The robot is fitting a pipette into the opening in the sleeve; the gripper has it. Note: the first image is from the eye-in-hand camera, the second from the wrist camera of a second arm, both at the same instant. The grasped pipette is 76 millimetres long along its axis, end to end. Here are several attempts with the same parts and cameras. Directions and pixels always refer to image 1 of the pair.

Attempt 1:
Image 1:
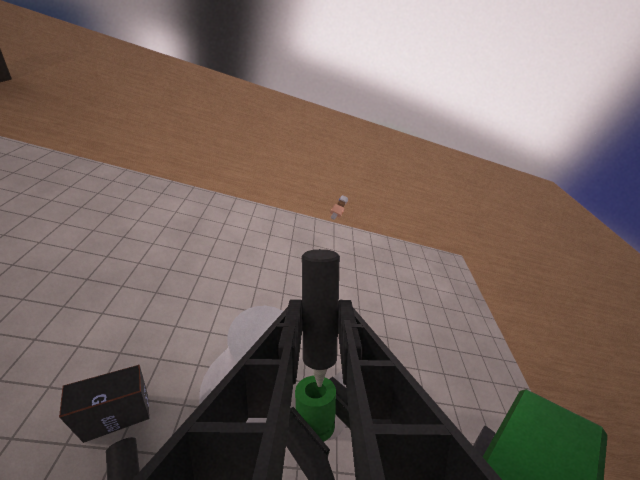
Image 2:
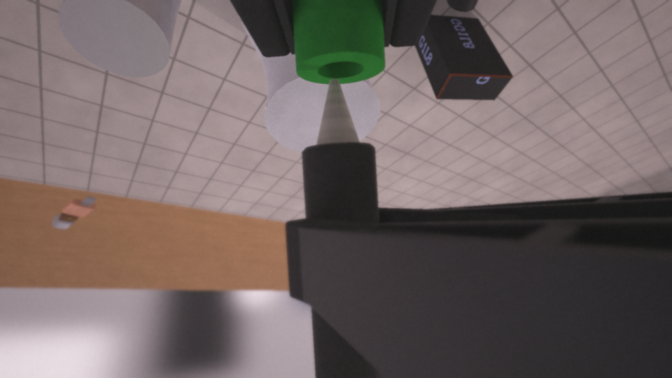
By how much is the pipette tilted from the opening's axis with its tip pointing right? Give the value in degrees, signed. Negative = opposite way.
0.0

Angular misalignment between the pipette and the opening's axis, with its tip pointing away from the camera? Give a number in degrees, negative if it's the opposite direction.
0.0

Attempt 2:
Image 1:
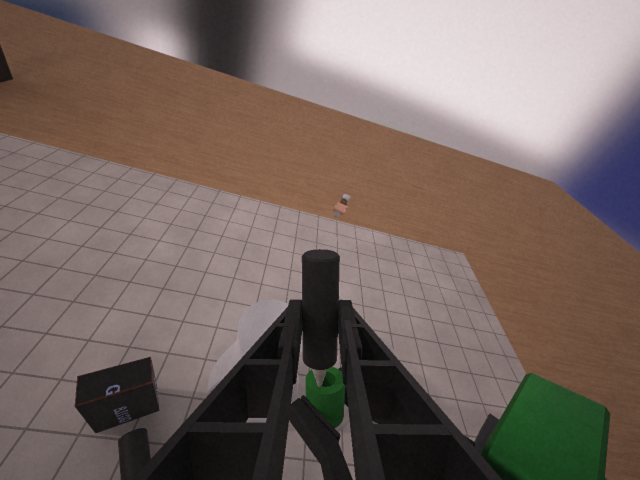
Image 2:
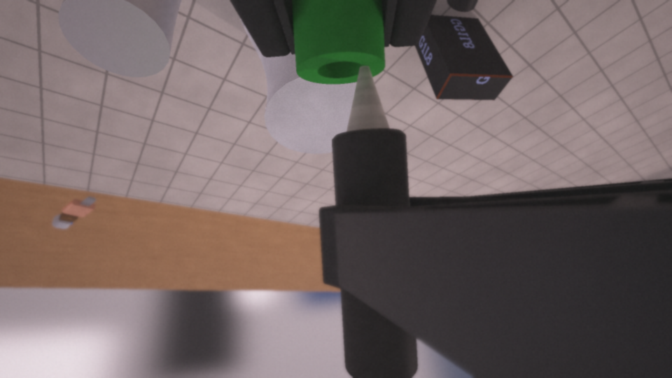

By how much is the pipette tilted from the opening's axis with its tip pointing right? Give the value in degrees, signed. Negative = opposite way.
0.0

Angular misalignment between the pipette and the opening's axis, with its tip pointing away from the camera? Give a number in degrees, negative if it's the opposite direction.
0.0

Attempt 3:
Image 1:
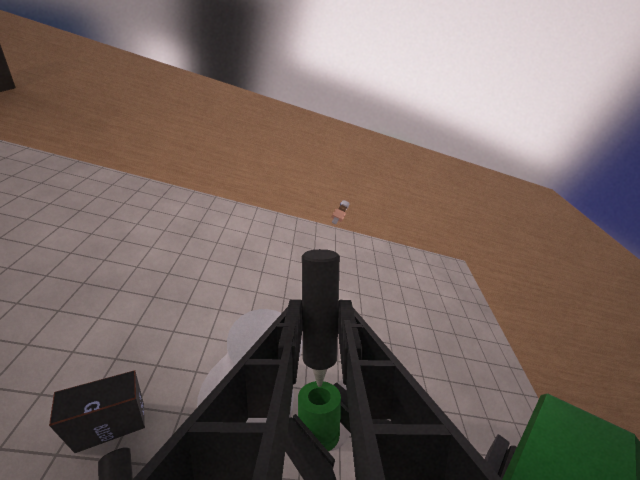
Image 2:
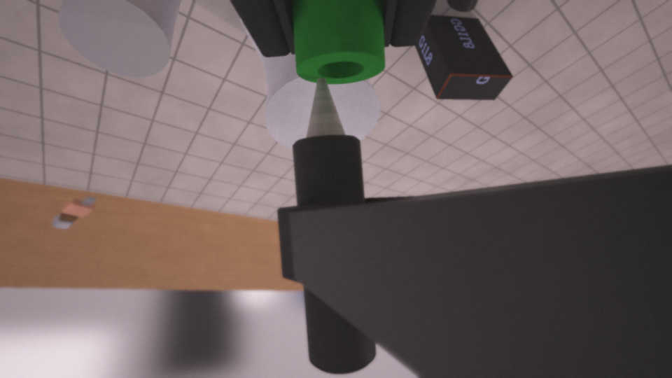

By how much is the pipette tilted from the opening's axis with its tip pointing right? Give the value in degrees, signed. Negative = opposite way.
0.0

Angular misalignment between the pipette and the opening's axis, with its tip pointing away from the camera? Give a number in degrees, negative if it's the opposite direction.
1.5
